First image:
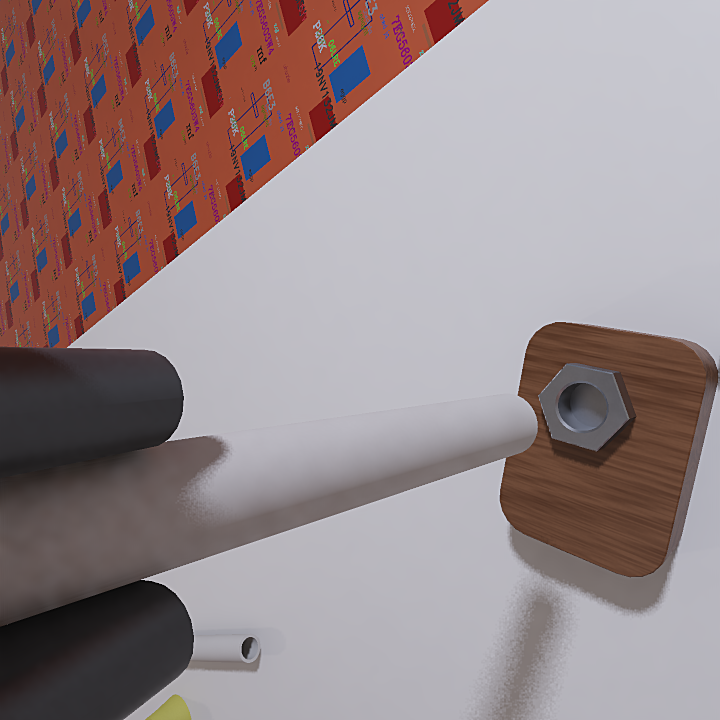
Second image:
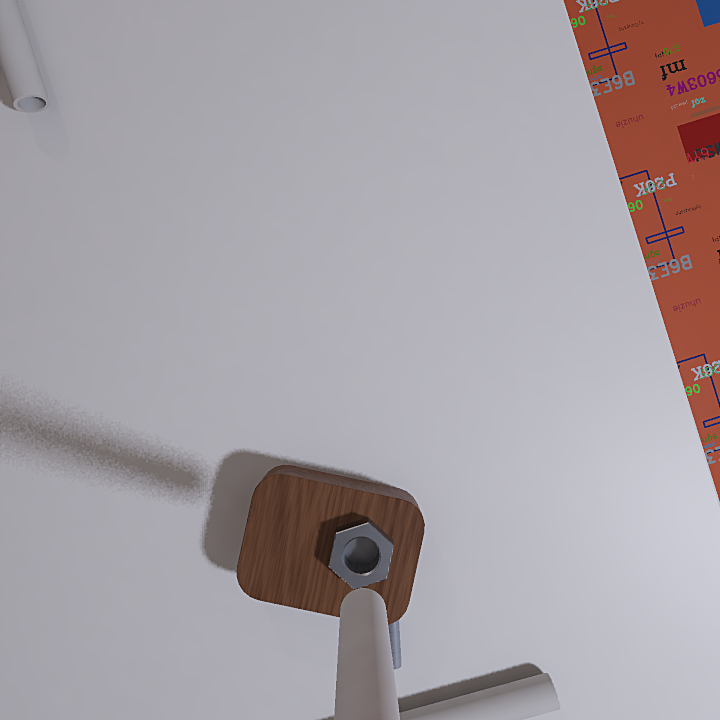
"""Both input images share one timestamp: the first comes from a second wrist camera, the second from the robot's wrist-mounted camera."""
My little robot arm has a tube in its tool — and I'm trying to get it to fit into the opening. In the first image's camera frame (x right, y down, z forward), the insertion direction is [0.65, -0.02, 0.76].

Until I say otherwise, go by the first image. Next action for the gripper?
It's lined up and straight, so push it straight in.
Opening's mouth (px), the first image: [580, 406]
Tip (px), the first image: [508, 423]
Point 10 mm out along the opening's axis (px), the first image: [569, 409]
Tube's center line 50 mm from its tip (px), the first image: [386, 452]
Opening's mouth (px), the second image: [361, 556]
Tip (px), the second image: [363, 610]
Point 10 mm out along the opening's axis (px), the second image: [361, 564]
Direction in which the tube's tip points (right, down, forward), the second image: [-0.01, 0.00, 1.00]
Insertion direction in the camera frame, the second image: [-0.01, 0.00, 1.00]
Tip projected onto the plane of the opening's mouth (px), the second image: [361, 556]
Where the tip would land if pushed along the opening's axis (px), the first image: [580, 406]
